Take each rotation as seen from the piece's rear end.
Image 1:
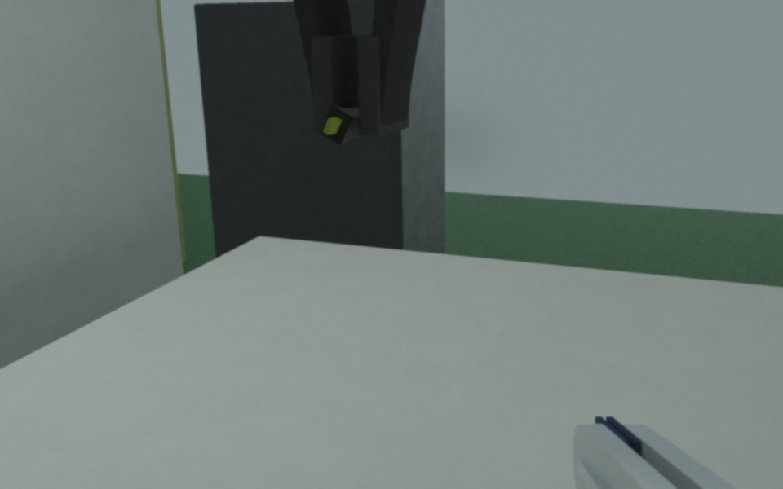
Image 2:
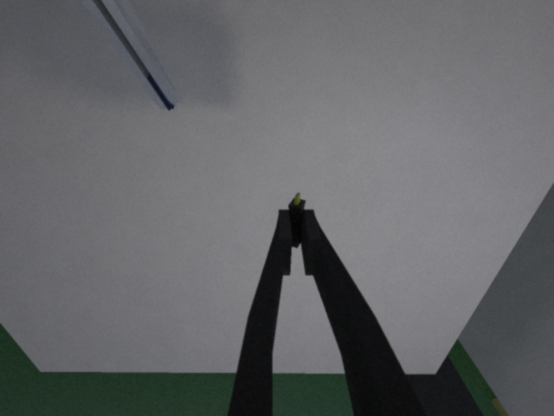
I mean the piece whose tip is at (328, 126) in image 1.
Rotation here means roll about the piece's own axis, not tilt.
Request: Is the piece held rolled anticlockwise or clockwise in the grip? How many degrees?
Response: 25° anticlockwise
